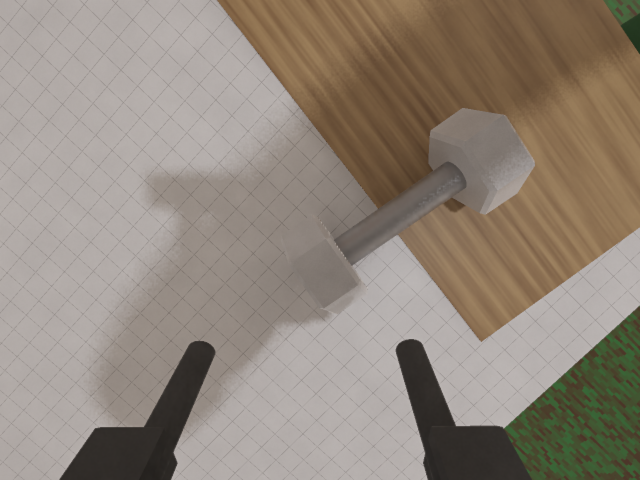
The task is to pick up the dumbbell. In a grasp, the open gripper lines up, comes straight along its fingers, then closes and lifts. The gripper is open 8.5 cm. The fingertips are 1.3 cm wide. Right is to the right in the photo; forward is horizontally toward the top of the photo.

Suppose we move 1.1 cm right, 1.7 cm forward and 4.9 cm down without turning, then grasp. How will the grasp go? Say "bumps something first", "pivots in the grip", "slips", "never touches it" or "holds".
never touches it

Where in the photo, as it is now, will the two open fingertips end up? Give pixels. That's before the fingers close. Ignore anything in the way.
[260, 288] and [395, 287]

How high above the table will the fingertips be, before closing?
7.1 cm

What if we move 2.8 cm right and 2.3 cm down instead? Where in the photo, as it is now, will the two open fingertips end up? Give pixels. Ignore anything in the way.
[281, 331] and [437, 330]

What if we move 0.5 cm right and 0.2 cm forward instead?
[225, 346] and [405, 345]

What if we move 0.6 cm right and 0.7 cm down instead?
[233, 344] and [405, 342]

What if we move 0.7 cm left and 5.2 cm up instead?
[125, 433] and [413, 432]
